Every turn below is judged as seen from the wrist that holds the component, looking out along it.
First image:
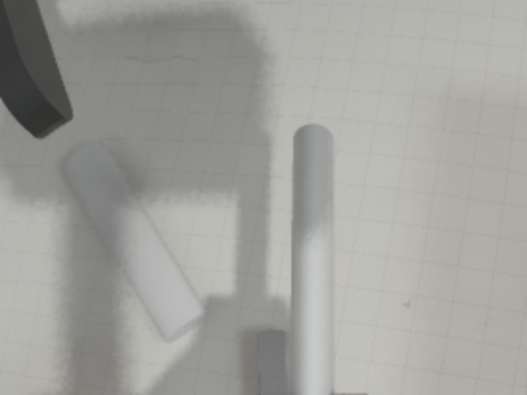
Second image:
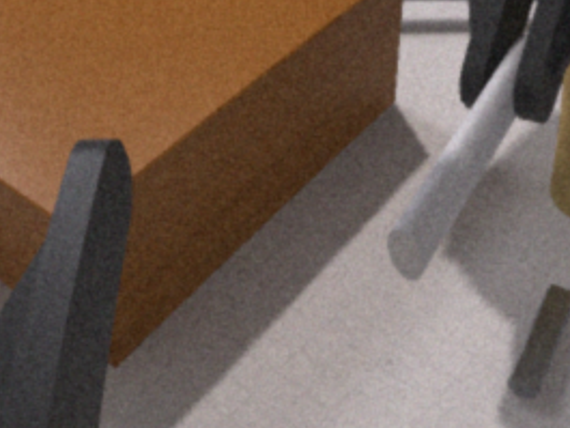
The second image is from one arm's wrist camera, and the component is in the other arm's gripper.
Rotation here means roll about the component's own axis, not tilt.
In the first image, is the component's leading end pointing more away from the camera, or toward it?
away

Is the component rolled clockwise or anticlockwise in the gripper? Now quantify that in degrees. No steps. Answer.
0 degrees
